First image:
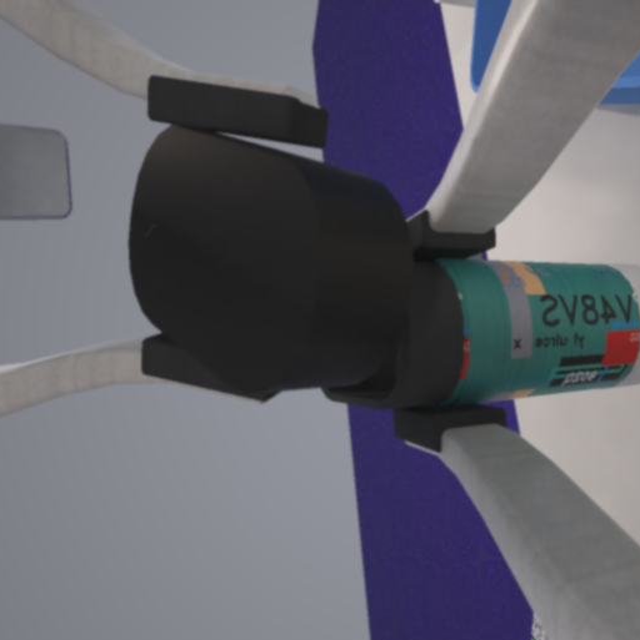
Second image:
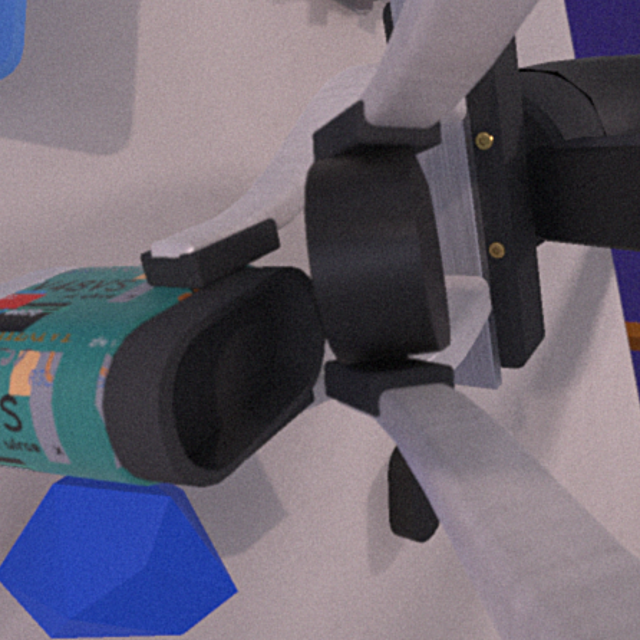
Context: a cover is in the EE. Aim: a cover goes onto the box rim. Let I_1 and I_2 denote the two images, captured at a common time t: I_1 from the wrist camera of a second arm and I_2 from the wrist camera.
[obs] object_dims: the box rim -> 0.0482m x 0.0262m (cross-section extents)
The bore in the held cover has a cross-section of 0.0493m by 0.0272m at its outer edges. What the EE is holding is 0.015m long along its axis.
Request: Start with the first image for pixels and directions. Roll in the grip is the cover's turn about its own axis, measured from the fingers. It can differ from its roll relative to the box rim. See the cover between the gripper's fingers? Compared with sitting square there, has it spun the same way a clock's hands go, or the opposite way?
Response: It has spun the same way as a clock's hands, by 4°.

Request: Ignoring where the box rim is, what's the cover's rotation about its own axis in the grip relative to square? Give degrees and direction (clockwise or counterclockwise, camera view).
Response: 4° clockwise

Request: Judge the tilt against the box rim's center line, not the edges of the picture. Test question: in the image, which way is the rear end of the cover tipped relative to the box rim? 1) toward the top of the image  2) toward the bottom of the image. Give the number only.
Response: 1

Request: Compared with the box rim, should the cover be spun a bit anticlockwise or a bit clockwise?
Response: anticlockwise

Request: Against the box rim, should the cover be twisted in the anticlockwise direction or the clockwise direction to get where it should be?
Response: anticlockwise

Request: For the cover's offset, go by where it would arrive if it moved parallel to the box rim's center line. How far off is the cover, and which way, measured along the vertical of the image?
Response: 13.8 mm toward the top

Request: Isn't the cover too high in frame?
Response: Yes

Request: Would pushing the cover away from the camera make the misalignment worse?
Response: No

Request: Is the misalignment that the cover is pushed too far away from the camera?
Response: No

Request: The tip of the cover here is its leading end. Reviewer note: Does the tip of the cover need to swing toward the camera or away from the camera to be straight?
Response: The tip needs to swing 18° toward the camera.

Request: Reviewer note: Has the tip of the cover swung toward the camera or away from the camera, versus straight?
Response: The tip has swung 18° away from the camera.

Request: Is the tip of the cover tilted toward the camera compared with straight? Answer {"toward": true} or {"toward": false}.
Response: {"toward": false}
